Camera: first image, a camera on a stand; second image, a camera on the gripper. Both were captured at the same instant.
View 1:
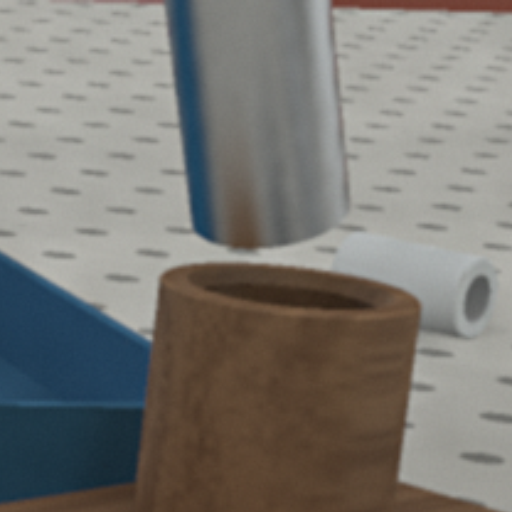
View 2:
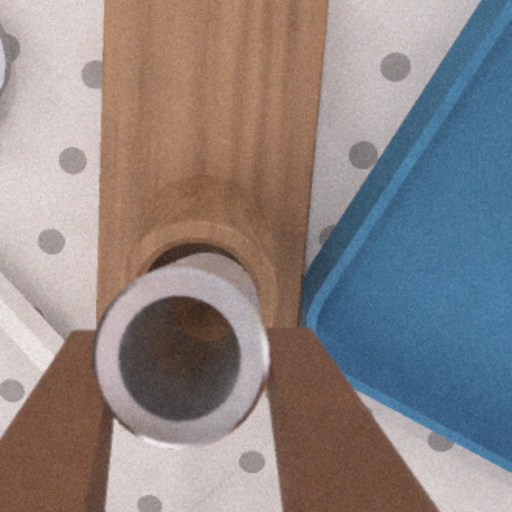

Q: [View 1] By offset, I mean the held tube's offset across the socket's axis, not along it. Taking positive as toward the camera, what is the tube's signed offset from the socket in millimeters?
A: +1.0 mm
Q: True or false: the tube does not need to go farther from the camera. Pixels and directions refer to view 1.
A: False
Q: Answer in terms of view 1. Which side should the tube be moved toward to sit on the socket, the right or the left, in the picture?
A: right
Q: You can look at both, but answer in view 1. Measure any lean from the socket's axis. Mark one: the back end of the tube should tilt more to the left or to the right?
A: right
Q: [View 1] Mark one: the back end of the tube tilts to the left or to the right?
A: left
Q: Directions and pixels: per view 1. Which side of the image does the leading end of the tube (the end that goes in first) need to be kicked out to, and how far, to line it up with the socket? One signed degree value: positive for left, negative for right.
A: 12°
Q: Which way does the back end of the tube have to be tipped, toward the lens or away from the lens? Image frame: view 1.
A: Away from the lens
